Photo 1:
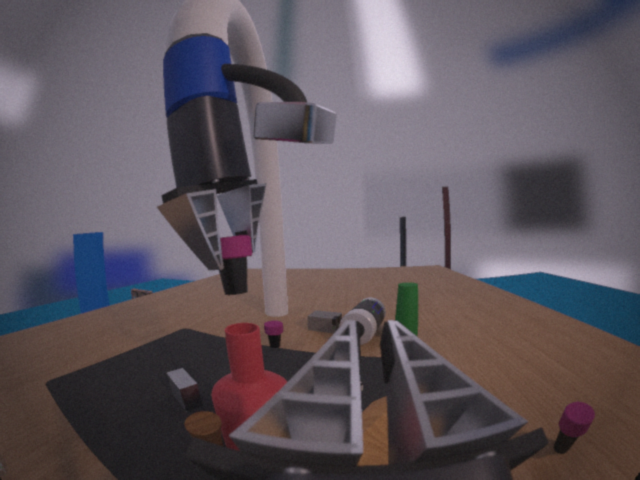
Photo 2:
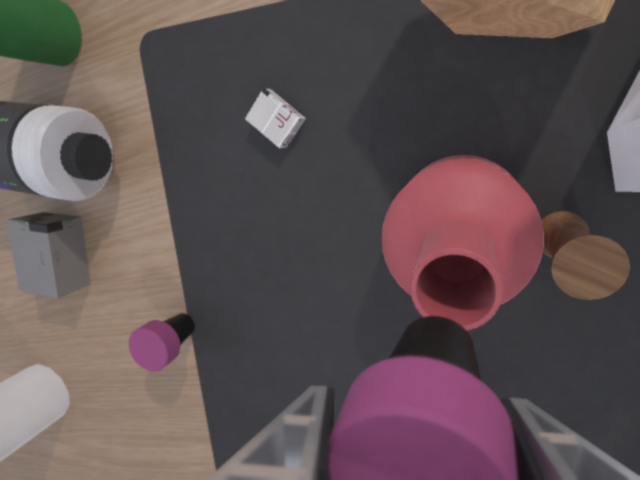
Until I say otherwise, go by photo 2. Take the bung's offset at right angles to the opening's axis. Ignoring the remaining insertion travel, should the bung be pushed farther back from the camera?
No.
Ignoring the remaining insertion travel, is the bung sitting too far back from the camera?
Yes.
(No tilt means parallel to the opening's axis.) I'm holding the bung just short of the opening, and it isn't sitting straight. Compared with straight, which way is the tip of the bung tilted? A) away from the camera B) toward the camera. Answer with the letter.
B
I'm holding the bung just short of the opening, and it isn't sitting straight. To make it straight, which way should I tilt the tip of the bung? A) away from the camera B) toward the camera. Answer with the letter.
A
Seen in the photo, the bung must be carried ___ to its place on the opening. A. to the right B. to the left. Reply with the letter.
A
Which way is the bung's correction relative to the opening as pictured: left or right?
Right
